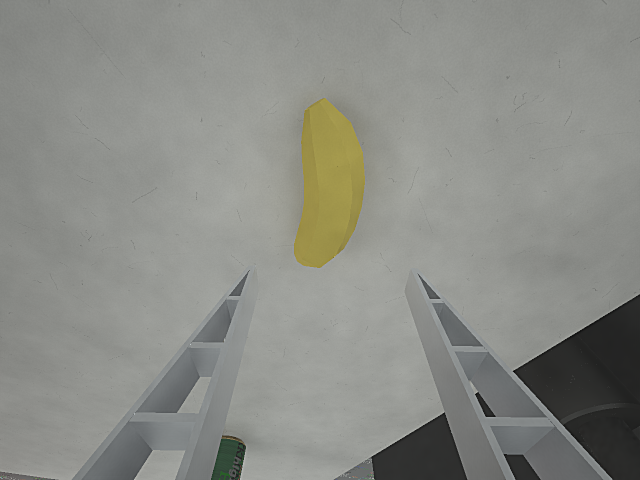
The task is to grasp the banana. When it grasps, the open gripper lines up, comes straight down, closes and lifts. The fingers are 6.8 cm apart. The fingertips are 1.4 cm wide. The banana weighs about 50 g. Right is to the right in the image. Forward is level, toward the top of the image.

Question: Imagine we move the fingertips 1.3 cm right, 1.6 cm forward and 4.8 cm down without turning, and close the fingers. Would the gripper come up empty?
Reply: No.

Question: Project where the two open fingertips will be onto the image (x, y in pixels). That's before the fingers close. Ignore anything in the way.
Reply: (293, 198) and (413, 201)

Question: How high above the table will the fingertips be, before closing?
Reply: 1.2 cm
